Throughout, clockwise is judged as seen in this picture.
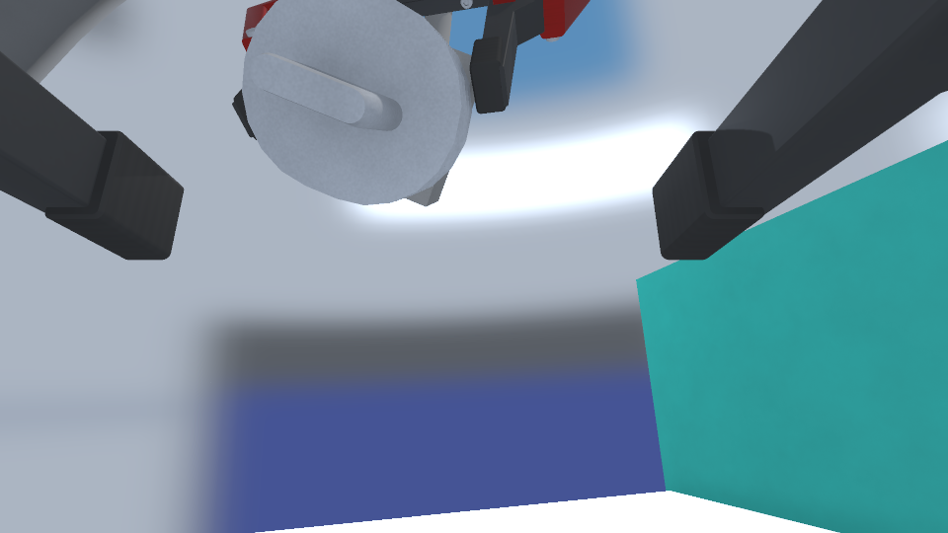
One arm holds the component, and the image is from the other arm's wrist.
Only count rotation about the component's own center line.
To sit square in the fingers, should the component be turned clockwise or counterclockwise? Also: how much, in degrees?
27° counterclockwise
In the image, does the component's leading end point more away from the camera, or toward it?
toward
